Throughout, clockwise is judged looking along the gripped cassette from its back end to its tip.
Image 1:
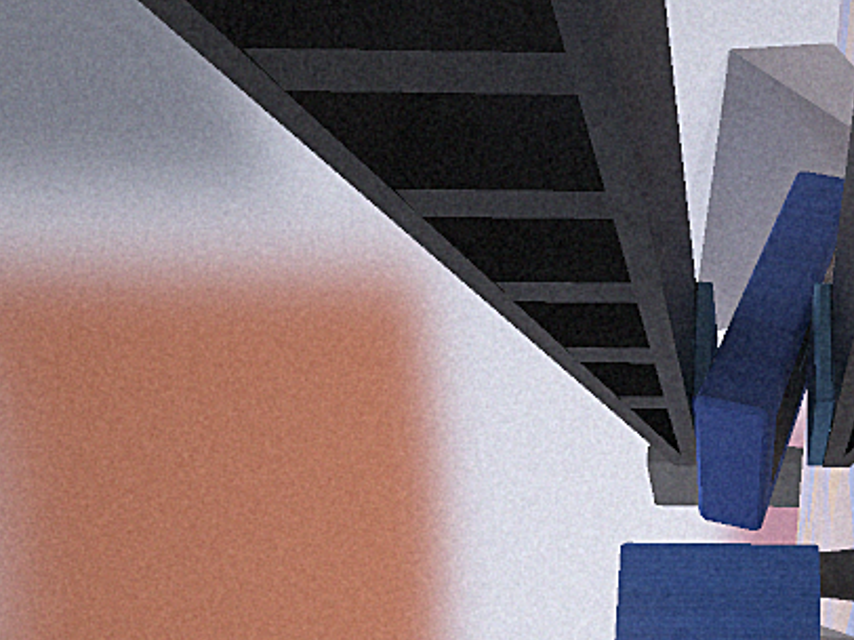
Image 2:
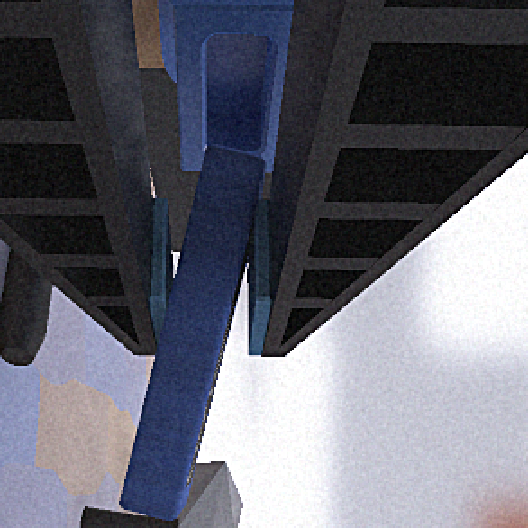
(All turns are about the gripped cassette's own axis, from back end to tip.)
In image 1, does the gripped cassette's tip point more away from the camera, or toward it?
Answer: Toward

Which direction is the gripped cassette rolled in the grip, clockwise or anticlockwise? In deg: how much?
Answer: 2° anticlockwise
